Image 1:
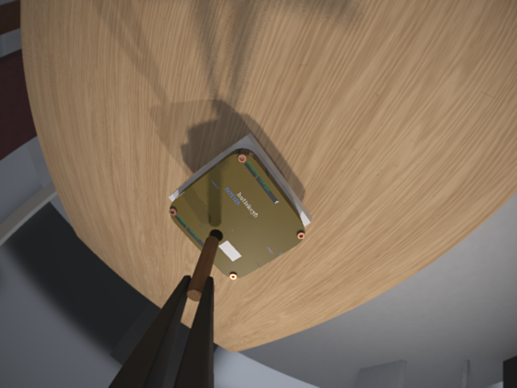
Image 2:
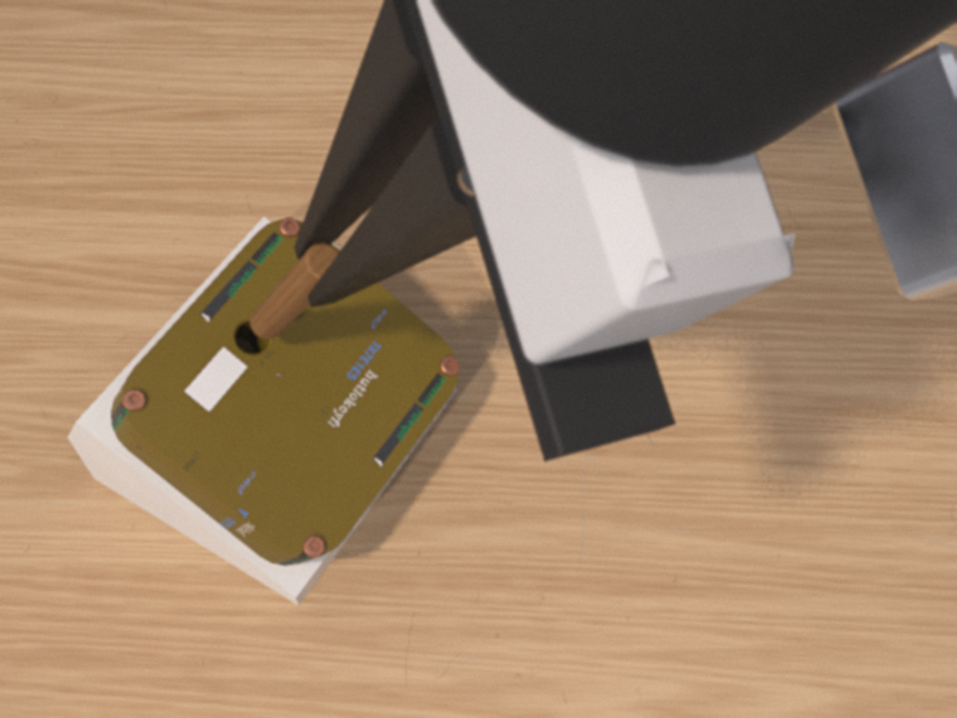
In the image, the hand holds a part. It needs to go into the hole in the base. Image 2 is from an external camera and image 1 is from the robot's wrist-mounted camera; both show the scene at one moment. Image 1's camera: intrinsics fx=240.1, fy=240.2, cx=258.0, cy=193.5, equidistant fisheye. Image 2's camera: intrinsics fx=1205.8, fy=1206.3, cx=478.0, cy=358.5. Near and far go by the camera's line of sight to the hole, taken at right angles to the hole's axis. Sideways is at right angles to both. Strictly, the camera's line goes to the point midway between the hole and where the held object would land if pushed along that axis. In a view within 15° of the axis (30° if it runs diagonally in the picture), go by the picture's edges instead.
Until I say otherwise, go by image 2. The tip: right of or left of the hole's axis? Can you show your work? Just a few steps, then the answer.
Tip at [266, 323], hole at [252, 336]
Gap along the axis ≈ 10.0 mm
Pushed straight in, it lands at [257, 333]
Its miss has a component of 4.1 px right
Scale that way ≈ 3.76 px/mm
Offset = 4.1 / 3.76 = 1.1 mm
Final answer: right
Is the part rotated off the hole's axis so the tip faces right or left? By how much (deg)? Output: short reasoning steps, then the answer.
Tip at [266, 323]
50 mm back along its center line: [323, 262]
If it were straight, that would be at [322, 261]
The difference has a component of 1.6 px right
At about 4.42 px/mm, that's 1.6 / 4.42 = 0.4 mm
Its rear end leans asin(0.4 / 50) = 0° that way
Final answer: 0°
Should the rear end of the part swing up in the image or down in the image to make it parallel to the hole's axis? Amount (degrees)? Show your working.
Tip at [266, 323]
50 mm back along its center line: [323, 262]
If it were straight, that would be at [322, 261]
The difference has a component of 0.5 px down in the image
At about 4.26 px/mm, that's 0.5 / 4.26 = 0.1 mm
Its rear end leans asin(0.1 / 50) = 0° that way
Final answer: 0°
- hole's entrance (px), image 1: [215, 235]
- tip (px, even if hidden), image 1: [212, 241]
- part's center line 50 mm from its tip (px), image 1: [195, 294]
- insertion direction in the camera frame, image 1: [0.00, -0.33, 0.94]
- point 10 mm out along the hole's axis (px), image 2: [262, 326]
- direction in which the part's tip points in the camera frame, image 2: [-0.41, 0.25, 0.88]
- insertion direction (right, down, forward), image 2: [-0.40, 0.25, 0.88]
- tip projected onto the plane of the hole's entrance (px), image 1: [214, 233]
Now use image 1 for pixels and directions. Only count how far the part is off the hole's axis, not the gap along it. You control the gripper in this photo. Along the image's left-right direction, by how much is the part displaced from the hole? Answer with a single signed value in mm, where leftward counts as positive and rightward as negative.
+1.0 mm
